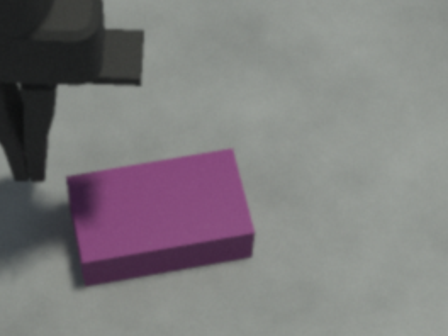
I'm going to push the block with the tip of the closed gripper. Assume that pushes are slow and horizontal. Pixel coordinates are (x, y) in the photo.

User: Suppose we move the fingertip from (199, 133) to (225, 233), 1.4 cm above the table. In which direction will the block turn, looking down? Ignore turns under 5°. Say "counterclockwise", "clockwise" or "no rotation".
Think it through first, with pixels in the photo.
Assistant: In the photo, it goes mostly down.
The center of mass is at (159, 217).
The push's line passes right of the center of mass.
Pushing down, right of the center of mass, turns it clockwise.
Answer: clockwise
